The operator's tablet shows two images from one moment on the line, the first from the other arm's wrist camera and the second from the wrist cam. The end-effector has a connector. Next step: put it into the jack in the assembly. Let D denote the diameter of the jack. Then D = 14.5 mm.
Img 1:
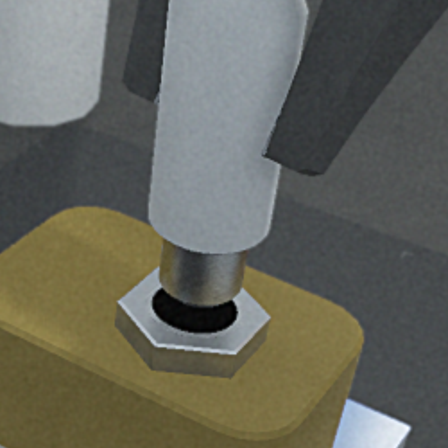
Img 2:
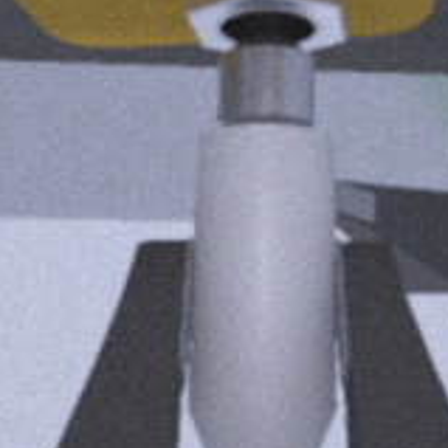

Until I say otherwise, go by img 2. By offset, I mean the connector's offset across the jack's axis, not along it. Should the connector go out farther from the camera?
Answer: Yes
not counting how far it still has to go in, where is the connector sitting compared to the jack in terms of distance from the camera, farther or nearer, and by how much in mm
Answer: nearer, 1 mm
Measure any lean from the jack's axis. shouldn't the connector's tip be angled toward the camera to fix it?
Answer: no
